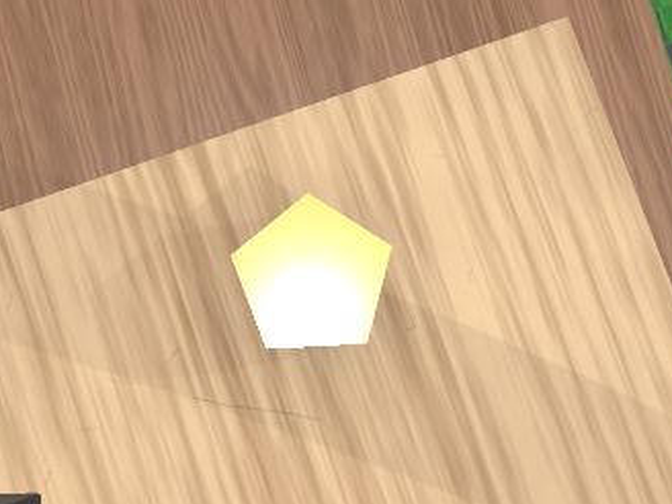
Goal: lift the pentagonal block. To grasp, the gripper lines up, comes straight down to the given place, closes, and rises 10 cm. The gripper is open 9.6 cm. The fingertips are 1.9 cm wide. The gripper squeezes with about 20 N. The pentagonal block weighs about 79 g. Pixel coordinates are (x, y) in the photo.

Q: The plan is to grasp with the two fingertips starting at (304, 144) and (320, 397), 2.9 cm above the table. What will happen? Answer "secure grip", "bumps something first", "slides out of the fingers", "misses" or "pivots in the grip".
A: secure grip
